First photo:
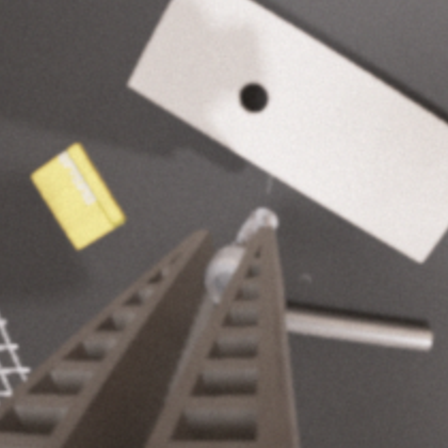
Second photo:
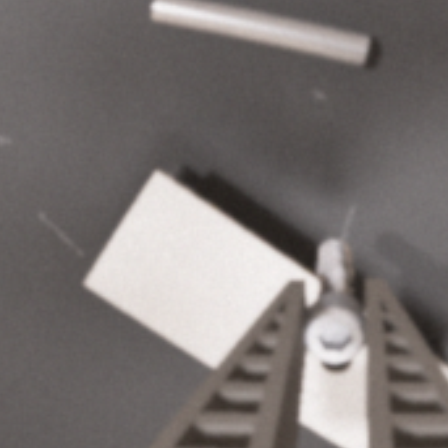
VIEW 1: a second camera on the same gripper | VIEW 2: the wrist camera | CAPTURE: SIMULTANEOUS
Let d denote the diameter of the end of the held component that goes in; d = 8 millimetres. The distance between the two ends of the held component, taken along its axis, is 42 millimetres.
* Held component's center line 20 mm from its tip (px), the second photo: (335, 289)
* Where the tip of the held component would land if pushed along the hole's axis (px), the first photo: (267, 213)
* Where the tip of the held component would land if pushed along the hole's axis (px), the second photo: (336, 242)
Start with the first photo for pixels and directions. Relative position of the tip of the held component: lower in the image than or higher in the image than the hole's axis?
Lower
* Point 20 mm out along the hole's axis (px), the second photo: (334, 400)
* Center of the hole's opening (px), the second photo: (336, 359)
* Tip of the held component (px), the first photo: (263, 221)
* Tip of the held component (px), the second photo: (335, 252)
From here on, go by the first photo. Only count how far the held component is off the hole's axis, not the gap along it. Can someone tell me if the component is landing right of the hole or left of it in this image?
It's landing right of it.
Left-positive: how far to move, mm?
2 mm
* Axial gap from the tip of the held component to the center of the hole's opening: 7 mm
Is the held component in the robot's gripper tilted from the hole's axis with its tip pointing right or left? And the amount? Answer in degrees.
Can't tell exactly from this view: probably between 12 deg left and 29 deg right. A closer look or another angle would help.
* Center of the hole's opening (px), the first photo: (253, 98)
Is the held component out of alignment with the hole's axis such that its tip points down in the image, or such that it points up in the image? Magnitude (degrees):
Hard to tell from this view: probably between 13 deg up and 28 deg down. I'd look again from closer, or from another side.
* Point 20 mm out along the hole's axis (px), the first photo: (237, 112)
